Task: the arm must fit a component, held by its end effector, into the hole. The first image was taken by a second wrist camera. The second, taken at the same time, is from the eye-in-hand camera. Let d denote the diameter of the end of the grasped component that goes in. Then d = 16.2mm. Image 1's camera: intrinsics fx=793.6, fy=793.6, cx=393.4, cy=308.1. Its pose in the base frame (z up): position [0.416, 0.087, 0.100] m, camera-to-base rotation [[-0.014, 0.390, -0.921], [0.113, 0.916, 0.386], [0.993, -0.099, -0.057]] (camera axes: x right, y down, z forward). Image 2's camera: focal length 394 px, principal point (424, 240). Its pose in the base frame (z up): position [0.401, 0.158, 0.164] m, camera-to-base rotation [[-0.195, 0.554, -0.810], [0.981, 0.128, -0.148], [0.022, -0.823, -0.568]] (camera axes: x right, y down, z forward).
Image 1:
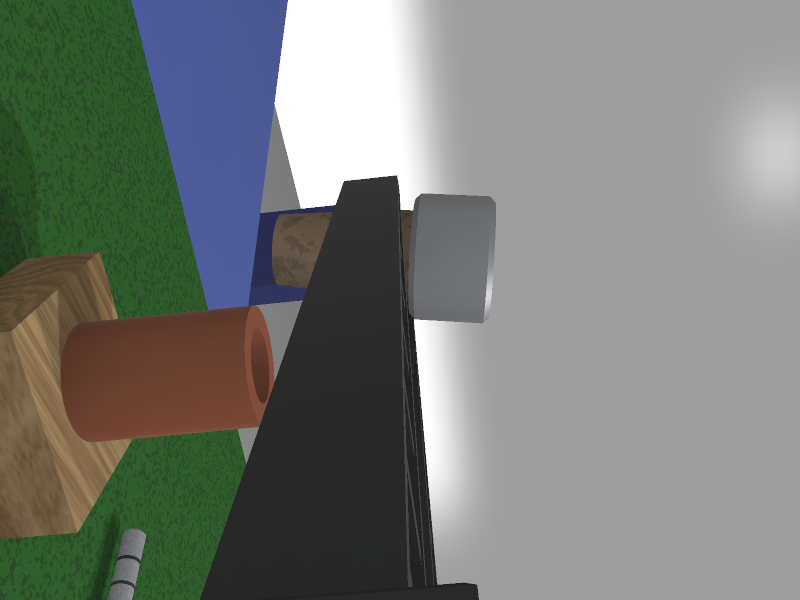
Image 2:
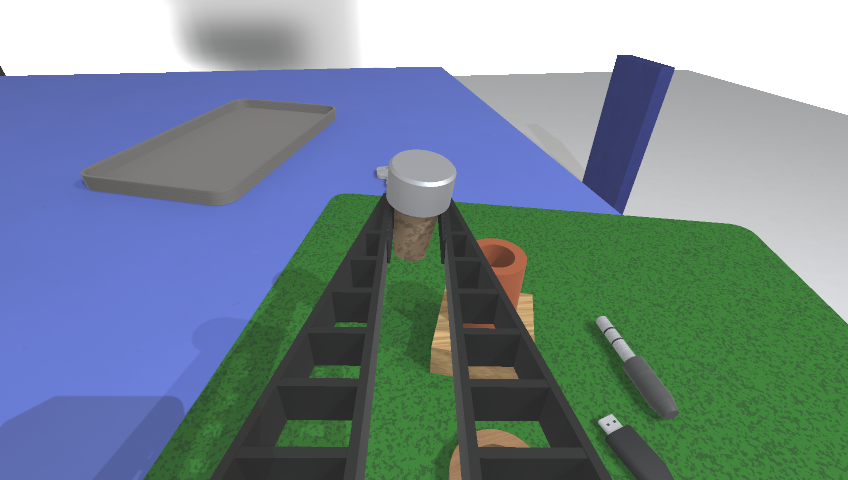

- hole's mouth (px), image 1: (260, 365)
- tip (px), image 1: (280, 249)
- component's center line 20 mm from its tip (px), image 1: (389, 255)
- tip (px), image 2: (410, 250)
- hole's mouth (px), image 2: (495, 255)
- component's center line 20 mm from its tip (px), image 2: (416, 209)
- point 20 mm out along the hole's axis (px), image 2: (501, 217)
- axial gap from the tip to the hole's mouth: 14 mm
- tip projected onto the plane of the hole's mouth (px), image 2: (410, 276)
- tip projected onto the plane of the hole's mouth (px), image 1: (206, 257)

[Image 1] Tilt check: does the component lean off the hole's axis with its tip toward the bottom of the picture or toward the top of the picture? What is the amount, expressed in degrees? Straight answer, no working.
8.9° up

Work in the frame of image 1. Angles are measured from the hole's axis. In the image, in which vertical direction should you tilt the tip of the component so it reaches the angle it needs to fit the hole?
Down

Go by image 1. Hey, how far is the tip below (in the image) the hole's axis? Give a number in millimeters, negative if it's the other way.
-23

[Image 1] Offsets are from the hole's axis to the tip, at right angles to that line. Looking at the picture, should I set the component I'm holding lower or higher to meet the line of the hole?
lower

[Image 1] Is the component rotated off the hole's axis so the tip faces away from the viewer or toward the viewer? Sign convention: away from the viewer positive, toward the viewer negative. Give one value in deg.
1.6

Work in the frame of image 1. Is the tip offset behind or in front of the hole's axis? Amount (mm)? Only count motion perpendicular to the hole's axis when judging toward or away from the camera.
34 mm in front

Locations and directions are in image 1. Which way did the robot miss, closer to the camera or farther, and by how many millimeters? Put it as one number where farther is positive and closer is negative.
-34 mm
